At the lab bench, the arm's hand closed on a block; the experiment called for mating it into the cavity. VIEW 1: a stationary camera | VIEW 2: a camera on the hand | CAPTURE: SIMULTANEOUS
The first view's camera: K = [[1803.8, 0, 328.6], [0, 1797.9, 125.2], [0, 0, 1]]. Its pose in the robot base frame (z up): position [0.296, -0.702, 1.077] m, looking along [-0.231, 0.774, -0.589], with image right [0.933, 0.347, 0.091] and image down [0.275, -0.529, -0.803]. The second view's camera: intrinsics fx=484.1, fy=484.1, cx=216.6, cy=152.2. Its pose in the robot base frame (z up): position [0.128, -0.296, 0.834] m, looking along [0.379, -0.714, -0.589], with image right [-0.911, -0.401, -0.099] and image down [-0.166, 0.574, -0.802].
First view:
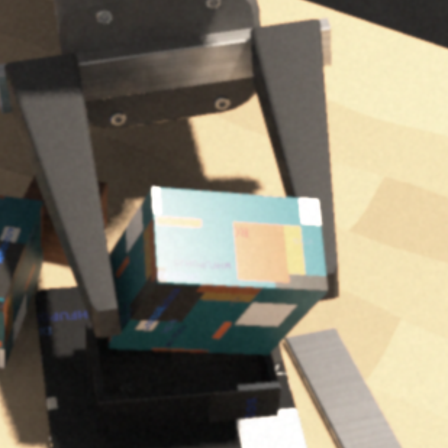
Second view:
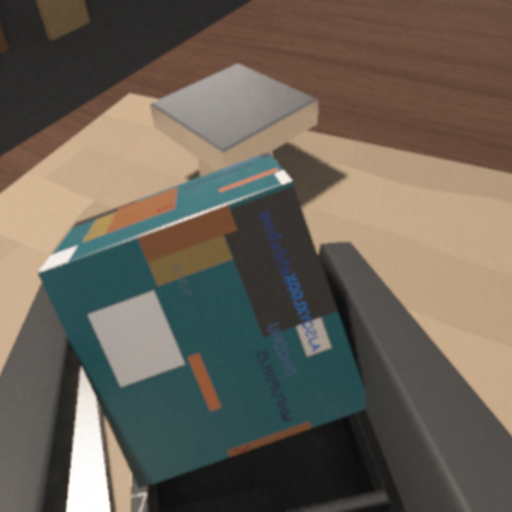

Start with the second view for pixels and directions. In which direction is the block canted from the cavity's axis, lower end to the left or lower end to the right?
Right
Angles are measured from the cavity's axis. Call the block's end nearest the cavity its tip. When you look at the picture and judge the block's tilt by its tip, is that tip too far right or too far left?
The tip is too far right.
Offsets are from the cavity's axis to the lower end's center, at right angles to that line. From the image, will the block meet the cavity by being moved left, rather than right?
No
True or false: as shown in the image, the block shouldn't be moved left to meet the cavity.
True
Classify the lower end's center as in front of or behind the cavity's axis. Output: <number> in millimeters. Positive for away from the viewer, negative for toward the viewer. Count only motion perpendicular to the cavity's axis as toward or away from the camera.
1
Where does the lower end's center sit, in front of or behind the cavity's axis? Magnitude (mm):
Behind, 1 mm
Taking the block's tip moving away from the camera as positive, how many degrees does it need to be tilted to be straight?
25°
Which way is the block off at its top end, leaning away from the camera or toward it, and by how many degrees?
Away from the camera, 25°
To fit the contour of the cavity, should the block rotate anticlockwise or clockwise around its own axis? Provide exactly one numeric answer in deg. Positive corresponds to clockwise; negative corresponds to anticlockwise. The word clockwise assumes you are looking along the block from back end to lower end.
0
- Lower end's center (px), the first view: [187, 307]
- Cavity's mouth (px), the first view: [182, 355]
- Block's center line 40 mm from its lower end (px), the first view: [231, 250]
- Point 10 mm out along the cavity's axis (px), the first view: [183, 330]
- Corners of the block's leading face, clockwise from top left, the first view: [105, 259], [261, 268], [268, 354], [109, 348]
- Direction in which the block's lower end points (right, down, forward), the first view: [-0.36, 0.46, 0.81]
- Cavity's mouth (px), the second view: [255, 445]
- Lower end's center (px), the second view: [246, 400]
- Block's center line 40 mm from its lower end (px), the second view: [181, 238]
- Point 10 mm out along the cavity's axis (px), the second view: [252, 426]
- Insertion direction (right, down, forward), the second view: [0.10, 0.80, 0.59]
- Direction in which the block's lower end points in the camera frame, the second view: [0.34, 0.92, 0.18]
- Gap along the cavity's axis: 20 mm
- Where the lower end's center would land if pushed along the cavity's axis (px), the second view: [252, 441]
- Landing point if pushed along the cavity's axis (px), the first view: [184, 357]
